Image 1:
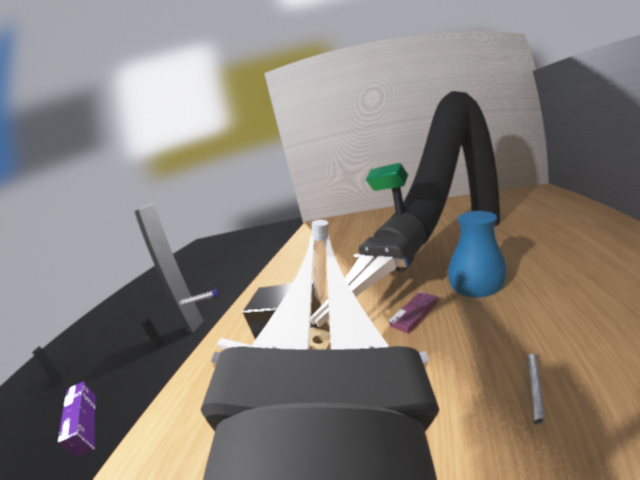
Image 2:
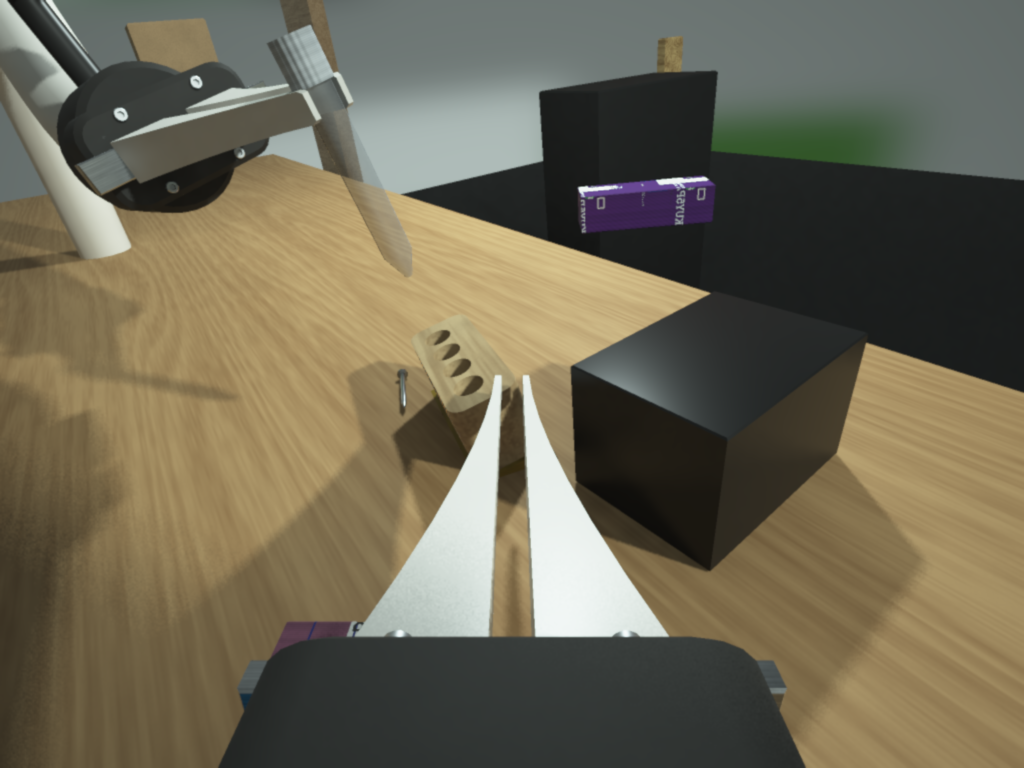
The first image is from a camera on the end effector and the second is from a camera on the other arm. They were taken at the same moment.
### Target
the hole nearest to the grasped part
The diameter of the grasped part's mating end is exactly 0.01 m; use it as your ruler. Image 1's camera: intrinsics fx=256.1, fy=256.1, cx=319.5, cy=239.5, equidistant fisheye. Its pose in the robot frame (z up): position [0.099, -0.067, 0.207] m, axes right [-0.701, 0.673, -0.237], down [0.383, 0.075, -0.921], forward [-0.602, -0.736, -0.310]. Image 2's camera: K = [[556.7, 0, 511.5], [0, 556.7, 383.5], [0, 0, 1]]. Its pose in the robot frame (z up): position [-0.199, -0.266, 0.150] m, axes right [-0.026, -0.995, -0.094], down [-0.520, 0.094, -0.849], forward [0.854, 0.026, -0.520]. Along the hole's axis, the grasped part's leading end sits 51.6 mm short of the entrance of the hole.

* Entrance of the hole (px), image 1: [318, 339]
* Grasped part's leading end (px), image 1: [319, 300]
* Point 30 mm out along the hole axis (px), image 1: [317, 318]
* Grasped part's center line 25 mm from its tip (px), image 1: [319, 277]
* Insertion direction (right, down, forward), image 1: [0.03, 0.91, 0.41]
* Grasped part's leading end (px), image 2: [409, 275]
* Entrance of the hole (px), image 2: [468, 385]
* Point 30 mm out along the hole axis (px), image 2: [440, 322]
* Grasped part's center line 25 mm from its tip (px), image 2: [375, 207]
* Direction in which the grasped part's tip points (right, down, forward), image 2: [0.32, 0.75, 0.58]
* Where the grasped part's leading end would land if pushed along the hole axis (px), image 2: [462, 390]
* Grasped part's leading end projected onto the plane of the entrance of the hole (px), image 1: [321, 339]
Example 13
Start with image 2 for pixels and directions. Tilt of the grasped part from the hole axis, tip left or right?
Right
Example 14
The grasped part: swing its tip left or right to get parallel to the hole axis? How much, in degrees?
2 degrees left
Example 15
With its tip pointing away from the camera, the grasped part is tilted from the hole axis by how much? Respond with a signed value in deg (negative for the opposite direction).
1
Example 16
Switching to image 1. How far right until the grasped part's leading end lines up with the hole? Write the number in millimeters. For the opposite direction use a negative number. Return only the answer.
-3.3
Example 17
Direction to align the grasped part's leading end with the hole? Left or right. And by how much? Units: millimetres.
3.3 mm left
